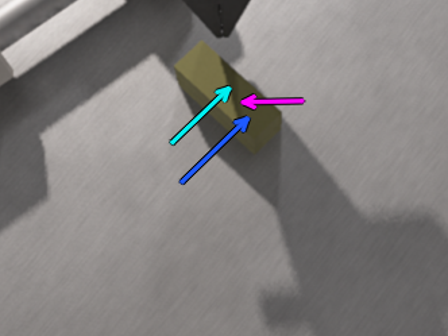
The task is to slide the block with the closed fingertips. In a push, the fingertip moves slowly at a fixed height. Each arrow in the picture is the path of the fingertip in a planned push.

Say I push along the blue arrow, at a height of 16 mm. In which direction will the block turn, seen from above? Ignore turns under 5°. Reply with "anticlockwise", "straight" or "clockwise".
anticlockwise
